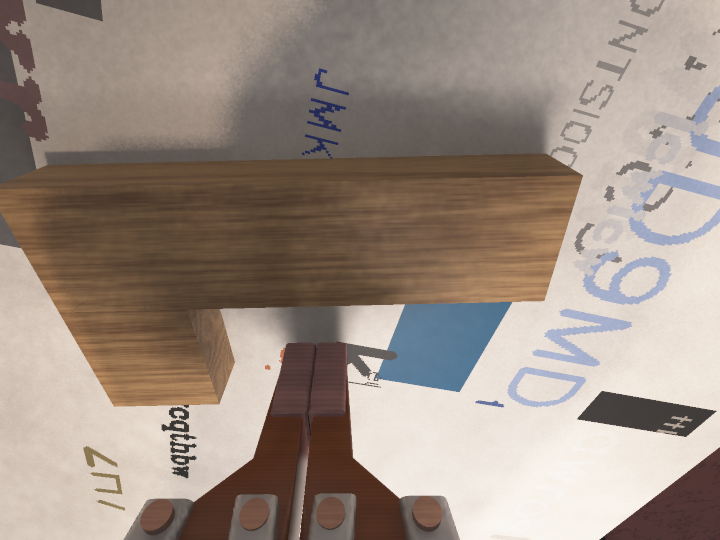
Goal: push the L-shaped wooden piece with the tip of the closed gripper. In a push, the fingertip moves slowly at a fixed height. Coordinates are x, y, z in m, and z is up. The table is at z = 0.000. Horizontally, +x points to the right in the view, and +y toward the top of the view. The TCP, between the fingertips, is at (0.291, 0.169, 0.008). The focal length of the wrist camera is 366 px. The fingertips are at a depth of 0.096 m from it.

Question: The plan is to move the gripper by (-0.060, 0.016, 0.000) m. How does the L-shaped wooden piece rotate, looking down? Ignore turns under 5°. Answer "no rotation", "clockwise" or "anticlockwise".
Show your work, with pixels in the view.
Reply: The push goes from (318, 366) to (63, 322).
In the view, it goes mostly left.
The center of mass is at (262, 262).
The push's line passes below the center of mass.
Pushing left, below the center of mass, turns it clockwise.
Answer: clockwise
